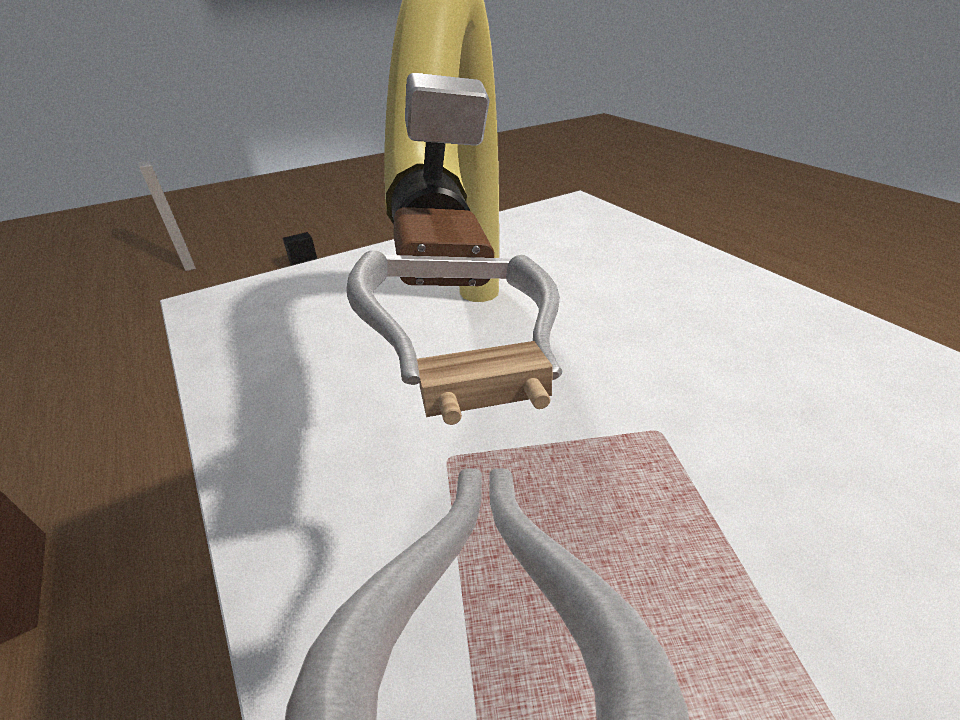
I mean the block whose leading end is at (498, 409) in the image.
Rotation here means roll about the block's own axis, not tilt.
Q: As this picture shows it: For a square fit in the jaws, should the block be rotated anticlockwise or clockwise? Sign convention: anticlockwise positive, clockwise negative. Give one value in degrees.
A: -8
